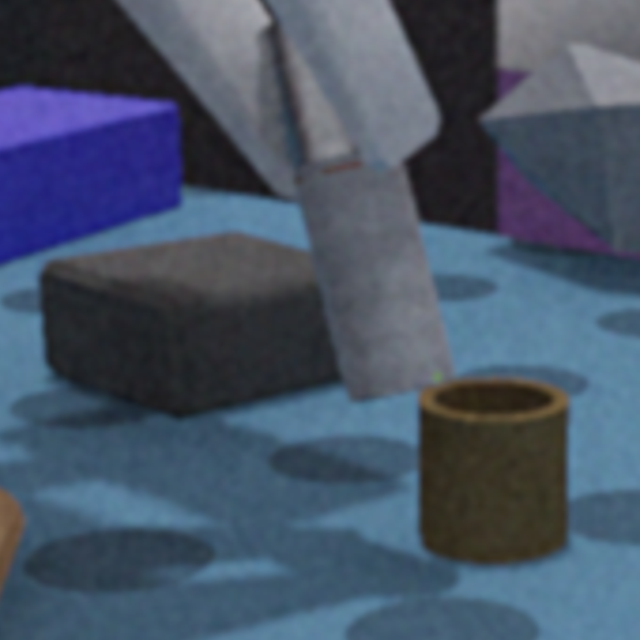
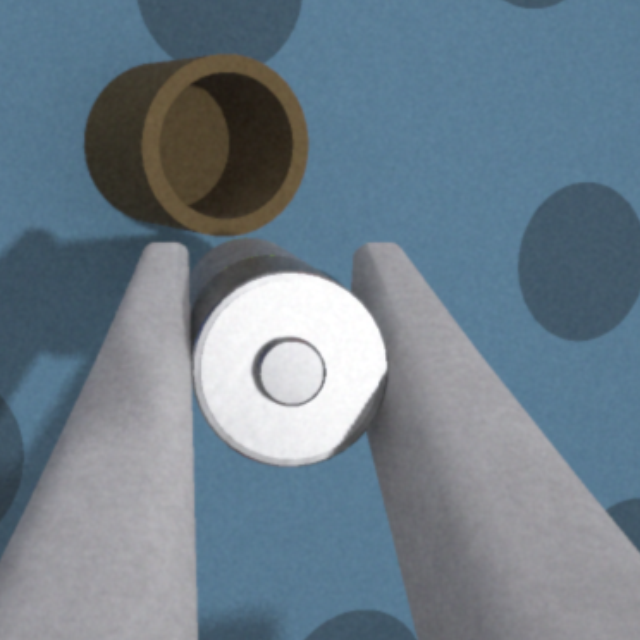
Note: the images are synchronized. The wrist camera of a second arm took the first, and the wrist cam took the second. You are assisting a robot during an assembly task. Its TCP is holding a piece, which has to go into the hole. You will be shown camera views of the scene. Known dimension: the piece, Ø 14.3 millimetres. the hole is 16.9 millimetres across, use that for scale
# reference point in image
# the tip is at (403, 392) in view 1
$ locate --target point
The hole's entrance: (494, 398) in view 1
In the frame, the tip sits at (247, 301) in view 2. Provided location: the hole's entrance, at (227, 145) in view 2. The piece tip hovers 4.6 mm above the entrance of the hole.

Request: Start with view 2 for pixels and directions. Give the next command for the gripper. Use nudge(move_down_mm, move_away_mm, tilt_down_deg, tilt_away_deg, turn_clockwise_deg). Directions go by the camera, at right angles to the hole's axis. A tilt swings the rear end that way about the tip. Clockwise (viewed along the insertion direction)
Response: nudge(-16.9, -3.7, -2, 22, 0)
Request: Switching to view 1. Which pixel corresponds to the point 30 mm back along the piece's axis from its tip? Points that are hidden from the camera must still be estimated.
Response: (348, 171)
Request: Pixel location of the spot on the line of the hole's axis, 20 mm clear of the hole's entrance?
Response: (494, 259)
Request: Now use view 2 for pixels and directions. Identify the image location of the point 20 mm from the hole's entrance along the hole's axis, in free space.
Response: (310, 149)
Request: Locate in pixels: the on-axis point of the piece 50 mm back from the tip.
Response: (290, 370)
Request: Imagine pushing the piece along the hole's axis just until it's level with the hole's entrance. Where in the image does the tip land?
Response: (230, 296)
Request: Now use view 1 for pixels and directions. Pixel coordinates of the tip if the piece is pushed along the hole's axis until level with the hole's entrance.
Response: (404, 425)
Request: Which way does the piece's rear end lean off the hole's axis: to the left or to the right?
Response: left
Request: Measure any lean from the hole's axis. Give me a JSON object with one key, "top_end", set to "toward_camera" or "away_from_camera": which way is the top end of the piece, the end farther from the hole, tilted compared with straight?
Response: {"top_end": "away_from_camera"}
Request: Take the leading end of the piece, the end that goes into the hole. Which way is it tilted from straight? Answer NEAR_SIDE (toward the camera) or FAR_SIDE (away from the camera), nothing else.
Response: NEAR_SIDE
